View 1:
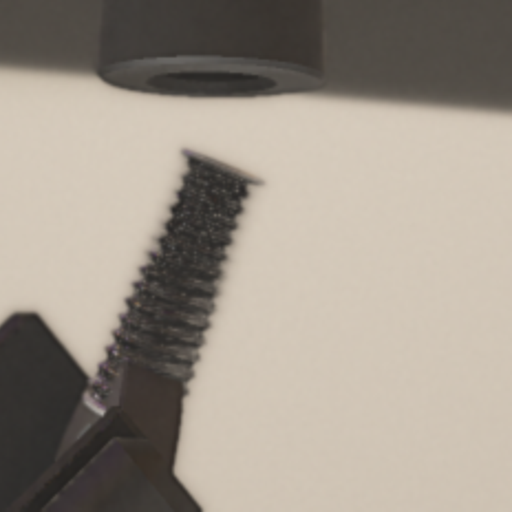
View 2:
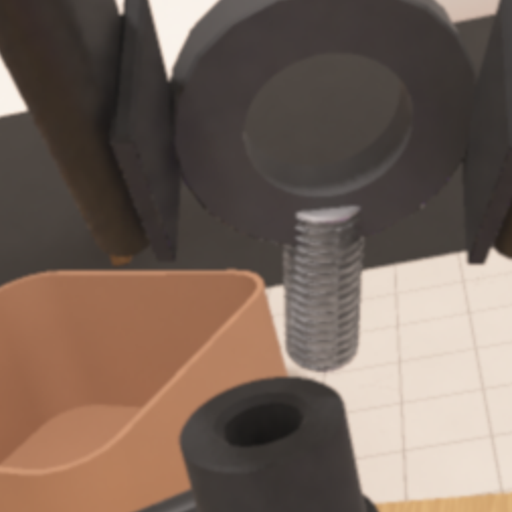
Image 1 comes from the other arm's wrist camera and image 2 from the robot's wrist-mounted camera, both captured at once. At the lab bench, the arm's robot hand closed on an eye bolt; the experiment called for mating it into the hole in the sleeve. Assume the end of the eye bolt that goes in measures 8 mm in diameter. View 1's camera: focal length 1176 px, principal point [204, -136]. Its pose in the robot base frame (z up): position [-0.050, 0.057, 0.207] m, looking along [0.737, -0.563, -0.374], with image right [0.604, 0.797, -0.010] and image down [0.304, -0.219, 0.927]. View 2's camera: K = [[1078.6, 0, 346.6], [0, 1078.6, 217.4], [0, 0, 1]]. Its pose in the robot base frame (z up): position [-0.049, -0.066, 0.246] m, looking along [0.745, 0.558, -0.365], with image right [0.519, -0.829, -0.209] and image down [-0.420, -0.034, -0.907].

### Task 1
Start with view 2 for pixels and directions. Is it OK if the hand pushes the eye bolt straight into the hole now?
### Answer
Not yet. Tilt the eye bolt's rear end 8° left and 19° away from the camera, pivoting on its tip. Shift the eye bolt 7.8 mm left and 2.8 mm towards the camera. Then slide it straight in.
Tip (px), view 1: [224, 163]
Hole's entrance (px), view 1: [210, 83]
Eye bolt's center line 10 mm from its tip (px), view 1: [178, 284]
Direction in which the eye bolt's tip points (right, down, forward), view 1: [0.36, -0.90, 0.25]
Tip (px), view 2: [321, 346]
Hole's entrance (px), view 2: [261, 418]
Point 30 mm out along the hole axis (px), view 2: [197, 146]
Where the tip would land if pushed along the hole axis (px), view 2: [330, 388]
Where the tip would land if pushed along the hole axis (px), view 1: [224, 99]
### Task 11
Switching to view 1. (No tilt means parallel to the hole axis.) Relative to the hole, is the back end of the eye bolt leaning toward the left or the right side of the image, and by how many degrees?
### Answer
Toward the left side, 20 degrees
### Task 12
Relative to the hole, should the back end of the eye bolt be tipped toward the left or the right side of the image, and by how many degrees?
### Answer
Toward the right side, 20 degrees
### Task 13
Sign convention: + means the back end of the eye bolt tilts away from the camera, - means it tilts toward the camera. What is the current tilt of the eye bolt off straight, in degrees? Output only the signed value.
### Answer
+4
